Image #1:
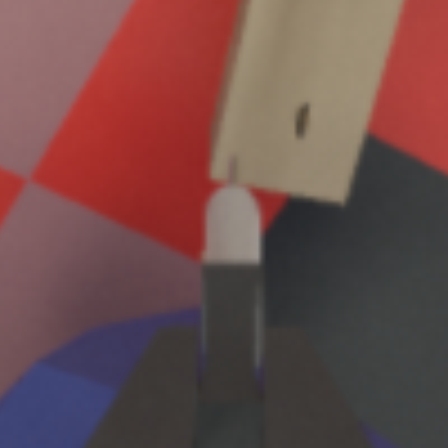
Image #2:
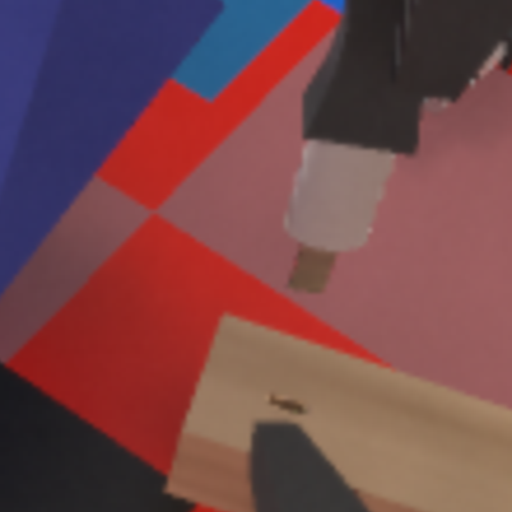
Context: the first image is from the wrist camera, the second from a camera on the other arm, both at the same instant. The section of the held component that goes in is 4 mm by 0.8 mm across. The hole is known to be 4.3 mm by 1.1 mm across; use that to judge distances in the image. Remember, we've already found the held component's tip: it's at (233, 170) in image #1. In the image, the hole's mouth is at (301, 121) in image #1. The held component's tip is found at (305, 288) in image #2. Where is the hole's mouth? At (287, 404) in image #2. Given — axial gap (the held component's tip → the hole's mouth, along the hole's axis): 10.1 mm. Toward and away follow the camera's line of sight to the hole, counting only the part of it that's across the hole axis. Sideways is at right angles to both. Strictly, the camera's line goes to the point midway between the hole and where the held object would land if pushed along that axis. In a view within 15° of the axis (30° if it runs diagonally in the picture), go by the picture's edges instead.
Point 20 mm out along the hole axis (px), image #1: (306, 215)
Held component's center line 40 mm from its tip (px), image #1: (230, 399)
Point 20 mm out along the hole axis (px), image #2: (327, 292)
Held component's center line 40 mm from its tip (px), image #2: (394, 15)
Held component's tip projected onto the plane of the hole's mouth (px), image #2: (287, 344)
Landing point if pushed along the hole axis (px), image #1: (233, 124)

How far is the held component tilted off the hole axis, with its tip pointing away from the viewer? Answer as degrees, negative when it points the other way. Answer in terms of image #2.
0

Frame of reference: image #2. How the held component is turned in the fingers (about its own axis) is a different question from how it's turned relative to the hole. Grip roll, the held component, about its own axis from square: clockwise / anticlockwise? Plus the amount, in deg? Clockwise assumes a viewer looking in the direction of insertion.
Unclear from this view: probably between 19° clockwise and 12° anticlockwise. A closer look or another angle would help.

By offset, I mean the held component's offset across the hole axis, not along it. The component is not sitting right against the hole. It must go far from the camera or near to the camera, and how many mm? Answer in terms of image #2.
Near to the camera, by 7 mm.

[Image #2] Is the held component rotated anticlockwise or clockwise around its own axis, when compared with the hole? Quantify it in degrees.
Unclear from this view: probably between 7° clockwise and 23° anticlockwise. I'd look again from closer, or from another side.

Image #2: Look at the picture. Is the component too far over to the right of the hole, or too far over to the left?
left

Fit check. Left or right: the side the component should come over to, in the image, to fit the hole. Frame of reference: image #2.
Right

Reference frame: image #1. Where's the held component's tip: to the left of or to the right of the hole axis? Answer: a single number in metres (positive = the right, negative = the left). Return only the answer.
-0.008

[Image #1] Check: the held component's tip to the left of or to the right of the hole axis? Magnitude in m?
Left, 0.008 m
